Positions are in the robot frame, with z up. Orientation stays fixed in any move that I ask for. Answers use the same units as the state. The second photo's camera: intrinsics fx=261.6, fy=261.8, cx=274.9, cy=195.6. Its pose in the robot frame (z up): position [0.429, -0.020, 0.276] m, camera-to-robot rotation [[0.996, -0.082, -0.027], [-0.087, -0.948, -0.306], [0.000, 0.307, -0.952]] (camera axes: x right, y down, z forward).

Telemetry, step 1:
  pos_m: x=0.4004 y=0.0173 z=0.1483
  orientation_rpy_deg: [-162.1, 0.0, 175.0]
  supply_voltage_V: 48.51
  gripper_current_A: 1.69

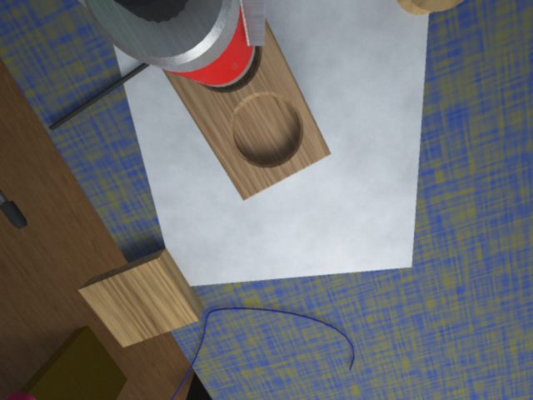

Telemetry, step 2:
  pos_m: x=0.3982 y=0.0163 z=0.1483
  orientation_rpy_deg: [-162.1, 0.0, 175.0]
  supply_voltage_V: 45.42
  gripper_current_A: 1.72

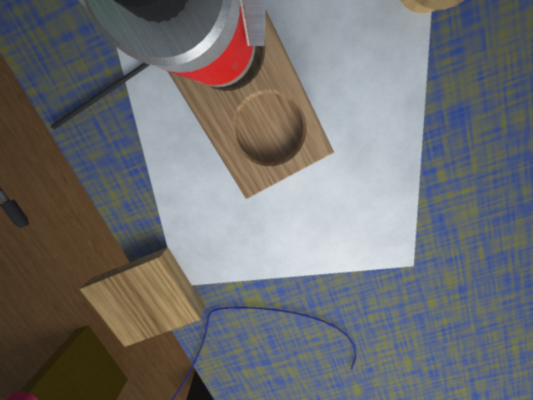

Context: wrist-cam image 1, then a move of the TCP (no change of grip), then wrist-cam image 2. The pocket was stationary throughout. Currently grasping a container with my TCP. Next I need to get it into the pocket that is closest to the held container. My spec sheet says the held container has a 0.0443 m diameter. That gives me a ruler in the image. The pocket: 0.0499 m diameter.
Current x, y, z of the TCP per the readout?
x=0.3982 y=0.0163 z=0.1483

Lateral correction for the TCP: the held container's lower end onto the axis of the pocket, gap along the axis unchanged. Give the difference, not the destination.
x=0.0004 y=0.0046 z=0.0000

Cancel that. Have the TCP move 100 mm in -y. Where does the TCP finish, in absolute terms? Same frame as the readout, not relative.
x=0.3982 y=-0.0837 z=0.1483

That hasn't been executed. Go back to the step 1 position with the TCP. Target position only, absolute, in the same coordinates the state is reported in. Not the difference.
x=0.4004 y=0.0173 z=0.1483

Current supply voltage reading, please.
45.42 V
